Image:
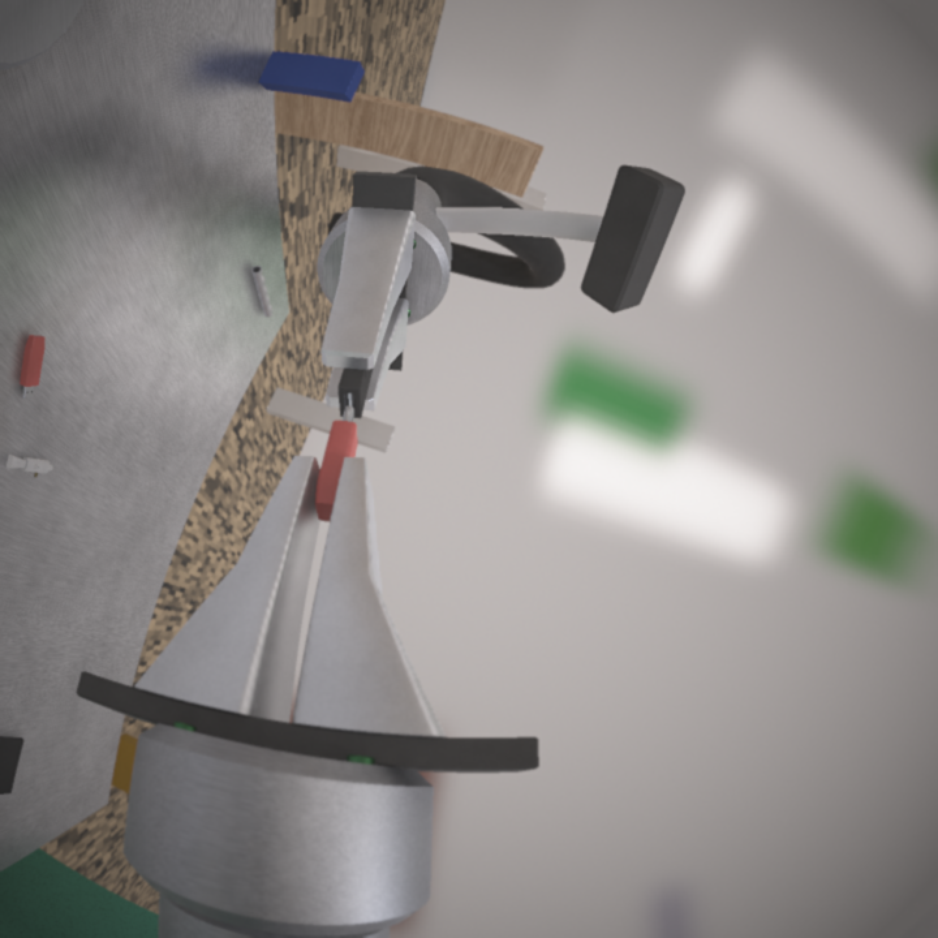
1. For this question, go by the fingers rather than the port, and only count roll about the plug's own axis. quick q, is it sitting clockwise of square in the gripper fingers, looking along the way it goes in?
yes
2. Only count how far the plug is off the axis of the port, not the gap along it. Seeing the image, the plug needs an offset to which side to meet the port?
The left
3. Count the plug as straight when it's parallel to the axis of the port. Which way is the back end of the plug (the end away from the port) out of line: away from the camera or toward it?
Away from the camera
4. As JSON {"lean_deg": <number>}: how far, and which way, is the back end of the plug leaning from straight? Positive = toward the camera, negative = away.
{"lean_deg": -2}
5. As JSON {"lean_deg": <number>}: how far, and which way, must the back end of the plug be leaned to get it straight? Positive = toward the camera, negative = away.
{"lean_deg": 2}
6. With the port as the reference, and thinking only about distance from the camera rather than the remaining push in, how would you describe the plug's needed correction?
Closer to the camera
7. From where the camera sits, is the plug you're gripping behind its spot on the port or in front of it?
Behind
